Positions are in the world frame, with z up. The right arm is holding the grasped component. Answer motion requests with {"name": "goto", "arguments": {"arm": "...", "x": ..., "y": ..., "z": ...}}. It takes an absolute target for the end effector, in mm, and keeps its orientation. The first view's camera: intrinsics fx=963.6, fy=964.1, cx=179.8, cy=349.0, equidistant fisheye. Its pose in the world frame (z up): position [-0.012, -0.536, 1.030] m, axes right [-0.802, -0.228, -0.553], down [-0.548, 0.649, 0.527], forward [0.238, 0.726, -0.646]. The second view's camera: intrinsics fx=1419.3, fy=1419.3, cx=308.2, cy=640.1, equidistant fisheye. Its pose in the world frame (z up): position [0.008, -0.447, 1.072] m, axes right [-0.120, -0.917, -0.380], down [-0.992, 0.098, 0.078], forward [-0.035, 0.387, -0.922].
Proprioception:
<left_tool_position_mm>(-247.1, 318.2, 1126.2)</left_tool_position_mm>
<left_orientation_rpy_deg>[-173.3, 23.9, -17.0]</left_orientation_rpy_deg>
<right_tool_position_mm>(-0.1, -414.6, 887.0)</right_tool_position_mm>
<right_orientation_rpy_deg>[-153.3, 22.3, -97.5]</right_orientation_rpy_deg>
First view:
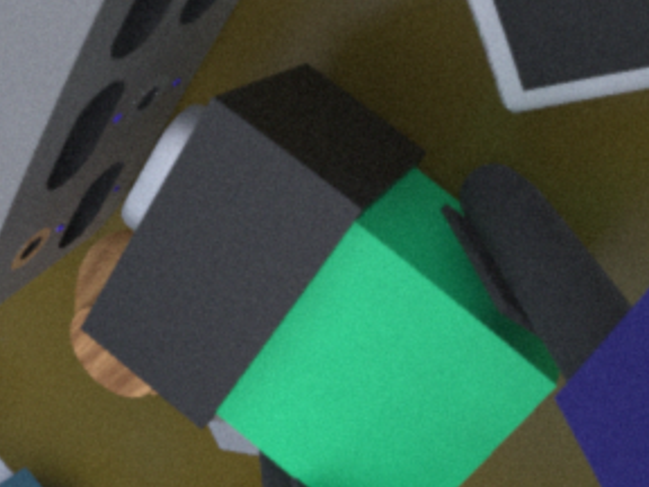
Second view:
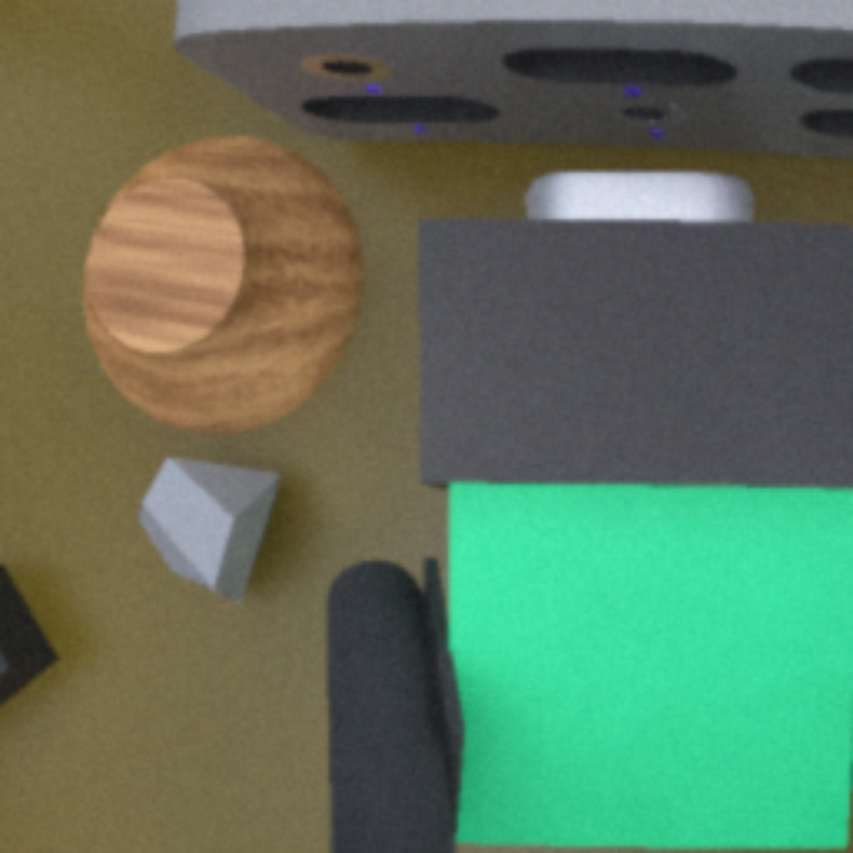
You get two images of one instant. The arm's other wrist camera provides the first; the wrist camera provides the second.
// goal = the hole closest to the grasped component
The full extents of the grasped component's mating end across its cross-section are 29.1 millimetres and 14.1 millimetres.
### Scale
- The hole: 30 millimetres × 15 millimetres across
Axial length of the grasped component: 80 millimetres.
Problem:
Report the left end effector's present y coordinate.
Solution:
318.2 mm

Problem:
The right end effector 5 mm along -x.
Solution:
{"name": "goto", "arguments": {"arm": "right", "x": -5.1, "y": -414.6, "z": 887.0}}
